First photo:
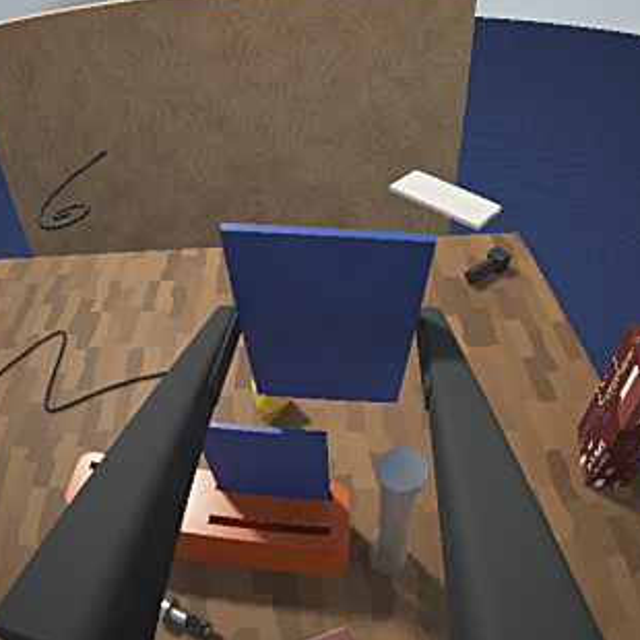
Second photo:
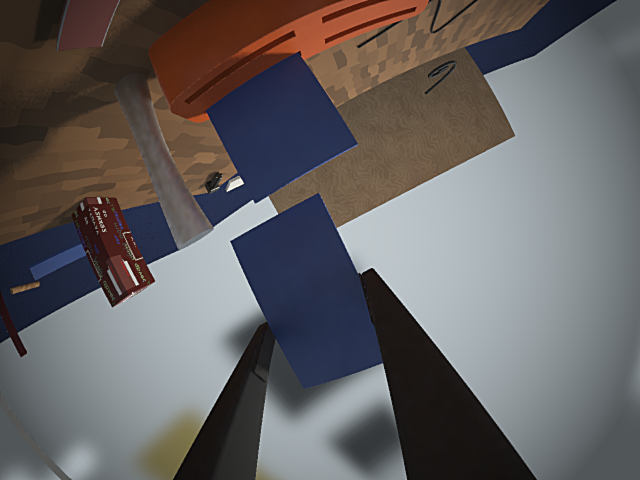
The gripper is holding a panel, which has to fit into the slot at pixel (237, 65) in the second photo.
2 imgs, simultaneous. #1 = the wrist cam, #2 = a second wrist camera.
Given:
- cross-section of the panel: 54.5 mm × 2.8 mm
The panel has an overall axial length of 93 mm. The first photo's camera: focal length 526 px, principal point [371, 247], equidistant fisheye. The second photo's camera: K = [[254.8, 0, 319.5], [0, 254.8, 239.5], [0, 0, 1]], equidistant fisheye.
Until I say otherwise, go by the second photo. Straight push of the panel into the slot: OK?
No. Tilt the panel's back end 4° to the right and 10° further from the camera, pivoting on its tip. Shift the panel 20.4 mm to the right and 34.5 mm nearer to the camera. Then slide it straight in.
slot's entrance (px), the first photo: [268, 526]
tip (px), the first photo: [327, 397]
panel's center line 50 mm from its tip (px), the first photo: [326, 327]
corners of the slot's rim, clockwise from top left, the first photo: [210, 514], [330, 526], [329, 535], [208, 523]
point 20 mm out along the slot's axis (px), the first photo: [262, 508]
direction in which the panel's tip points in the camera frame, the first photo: [-0.07, 0.67, 0.74]
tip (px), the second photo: [272, 218]
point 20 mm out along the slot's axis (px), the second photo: [256, 98]
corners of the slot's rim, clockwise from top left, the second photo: [183, 101], [293, 30], [295, 36], [189, 104]
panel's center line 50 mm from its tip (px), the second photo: [313, 306]
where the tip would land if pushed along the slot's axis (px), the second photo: [217, 117]
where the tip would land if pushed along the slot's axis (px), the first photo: [331, 476]
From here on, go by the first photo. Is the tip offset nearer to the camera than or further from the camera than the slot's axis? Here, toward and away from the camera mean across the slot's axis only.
further
